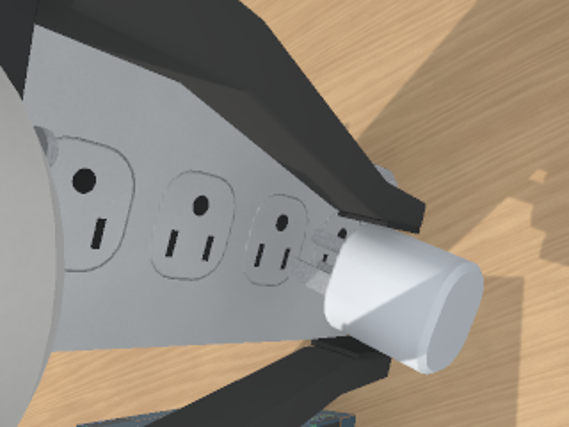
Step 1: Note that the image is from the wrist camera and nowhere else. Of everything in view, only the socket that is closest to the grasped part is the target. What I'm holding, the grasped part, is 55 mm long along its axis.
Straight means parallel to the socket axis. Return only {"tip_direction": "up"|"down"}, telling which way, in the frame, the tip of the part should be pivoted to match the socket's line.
{"tip_direction": "down"}
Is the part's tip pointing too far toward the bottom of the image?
No
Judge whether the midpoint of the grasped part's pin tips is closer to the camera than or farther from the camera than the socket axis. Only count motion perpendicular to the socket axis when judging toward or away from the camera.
Farther
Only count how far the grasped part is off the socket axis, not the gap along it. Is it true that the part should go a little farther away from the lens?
No
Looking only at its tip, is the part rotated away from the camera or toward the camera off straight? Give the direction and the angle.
Away from the camera, 2°
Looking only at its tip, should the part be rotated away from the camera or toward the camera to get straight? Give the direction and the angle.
Toward the camera, 2°
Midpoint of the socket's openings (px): [277, 241]
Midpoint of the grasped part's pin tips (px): [309, 252]
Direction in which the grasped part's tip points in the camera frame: [-0.81, -0.38, 0.45]
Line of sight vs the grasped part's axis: 53 degrees
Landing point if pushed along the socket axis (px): [288, 245]
